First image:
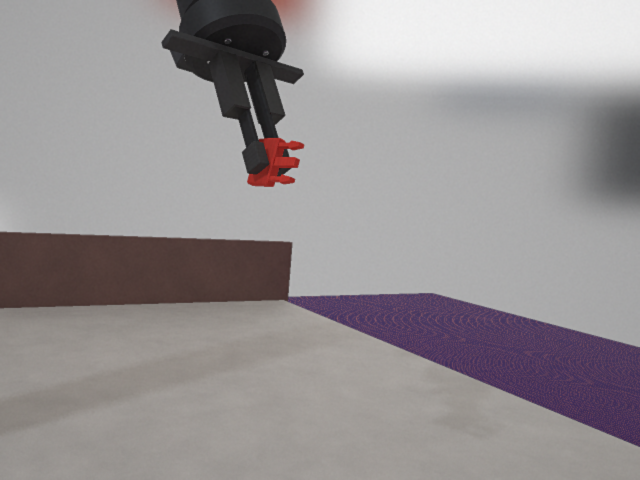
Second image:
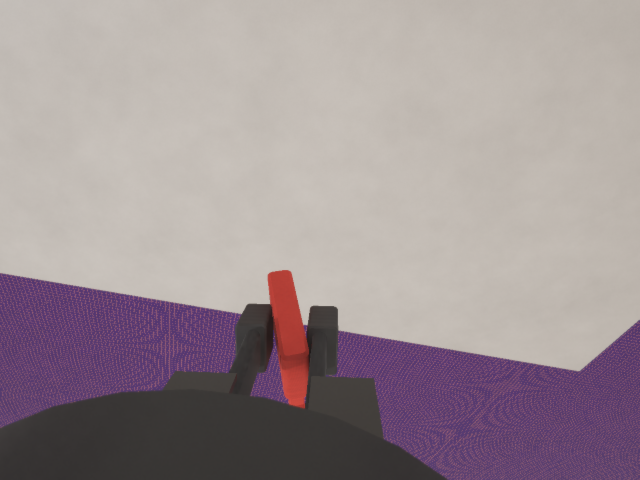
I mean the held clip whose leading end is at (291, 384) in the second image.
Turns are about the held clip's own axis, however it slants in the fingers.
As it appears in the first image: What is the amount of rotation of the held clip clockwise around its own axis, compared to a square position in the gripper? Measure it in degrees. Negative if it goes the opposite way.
+14.1
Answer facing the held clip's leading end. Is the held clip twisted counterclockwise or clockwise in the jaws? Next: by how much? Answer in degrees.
14.1 deg clockwise
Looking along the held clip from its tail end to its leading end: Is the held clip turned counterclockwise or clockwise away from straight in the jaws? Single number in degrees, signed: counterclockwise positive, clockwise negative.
+14.1
